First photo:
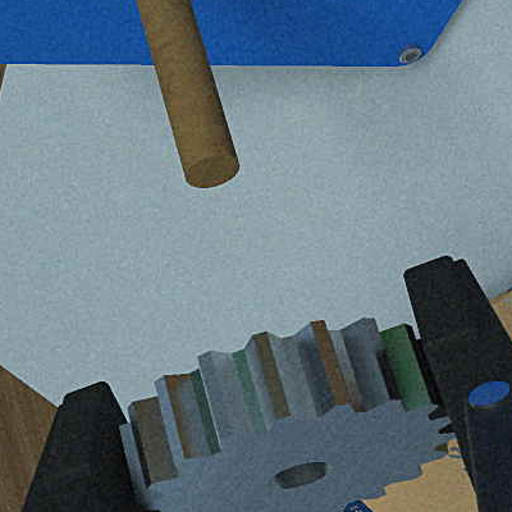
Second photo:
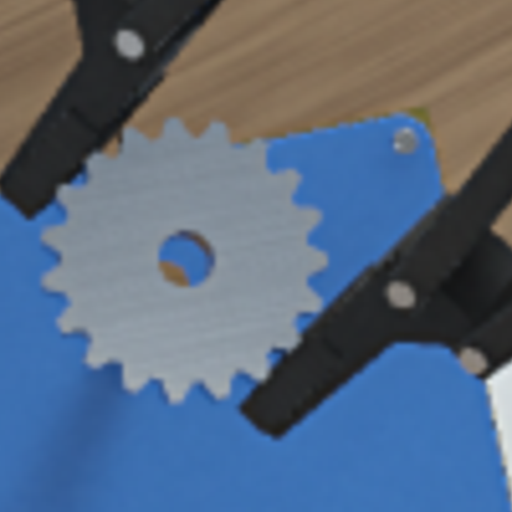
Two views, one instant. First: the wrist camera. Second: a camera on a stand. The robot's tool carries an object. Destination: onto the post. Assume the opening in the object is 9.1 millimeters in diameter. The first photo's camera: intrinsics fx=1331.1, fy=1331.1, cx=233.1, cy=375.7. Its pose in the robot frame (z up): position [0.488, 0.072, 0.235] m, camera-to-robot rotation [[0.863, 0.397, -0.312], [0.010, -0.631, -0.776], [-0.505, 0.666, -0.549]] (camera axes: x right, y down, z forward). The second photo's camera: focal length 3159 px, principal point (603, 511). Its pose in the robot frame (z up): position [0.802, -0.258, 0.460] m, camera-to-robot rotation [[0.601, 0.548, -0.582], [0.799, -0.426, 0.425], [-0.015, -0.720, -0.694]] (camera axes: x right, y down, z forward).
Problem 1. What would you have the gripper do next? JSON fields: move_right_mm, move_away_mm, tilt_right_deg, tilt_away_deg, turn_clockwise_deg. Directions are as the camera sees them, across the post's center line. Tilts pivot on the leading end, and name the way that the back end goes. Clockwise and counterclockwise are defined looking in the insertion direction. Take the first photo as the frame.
{"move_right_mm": 0.0, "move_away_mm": 0.0, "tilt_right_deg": 0, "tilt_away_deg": 0, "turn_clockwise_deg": 0}

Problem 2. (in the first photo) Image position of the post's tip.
(212, 172)

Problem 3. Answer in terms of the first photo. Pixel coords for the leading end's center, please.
(278, 399)

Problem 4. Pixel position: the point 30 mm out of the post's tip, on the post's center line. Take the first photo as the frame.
(262, 344)

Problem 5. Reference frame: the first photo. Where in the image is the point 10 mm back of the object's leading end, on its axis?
(296, 463)

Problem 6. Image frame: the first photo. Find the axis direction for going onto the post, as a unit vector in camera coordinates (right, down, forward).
[-0.24, -0.88, 0.40]

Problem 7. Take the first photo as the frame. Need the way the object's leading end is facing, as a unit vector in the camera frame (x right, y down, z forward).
[-0.24, -0.88, 0.40]

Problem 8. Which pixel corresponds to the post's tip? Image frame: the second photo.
(164, 285)

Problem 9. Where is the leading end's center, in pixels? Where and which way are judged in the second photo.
(180, 265)

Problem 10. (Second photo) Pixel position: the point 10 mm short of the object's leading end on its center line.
(185, 260)

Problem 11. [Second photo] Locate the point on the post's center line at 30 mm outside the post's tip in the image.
(176, 270)

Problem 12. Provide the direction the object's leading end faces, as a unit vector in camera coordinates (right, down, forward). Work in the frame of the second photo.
[-0.21, 0.01, 0.98]

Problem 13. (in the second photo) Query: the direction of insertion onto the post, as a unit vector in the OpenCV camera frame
[-0.20, 0.01, 0.98]

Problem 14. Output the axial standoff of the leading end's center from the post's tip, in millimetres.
38.8 mm

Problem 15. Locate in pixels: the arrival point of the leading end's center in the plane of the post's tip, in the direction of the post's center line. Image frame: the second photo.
(164, 285)

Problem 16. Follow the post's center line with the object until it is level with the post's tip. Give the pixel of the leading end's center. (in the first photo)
(212, 172)
